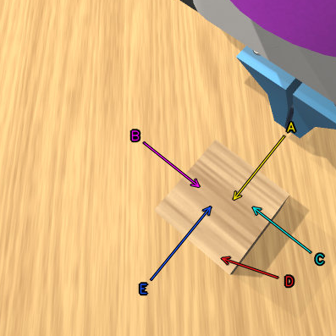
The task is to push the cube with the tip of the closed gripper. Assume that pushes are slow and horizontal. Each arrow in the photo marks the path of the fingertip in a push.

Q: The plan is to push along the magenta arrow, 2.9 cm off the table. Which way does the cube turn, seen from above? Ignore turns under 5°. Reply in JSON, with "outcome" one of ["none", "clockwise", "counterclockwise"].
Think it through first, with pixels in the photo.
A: The push goes from [144, 142] to [198, 186].
In the photo, it goes mostly right.
The center of mass is at [224, 210].
The push's line passes through the center of mass.
Pushing right, through the center of mass, slides it with almost no turn.
Answer: {"outcome": "none"}
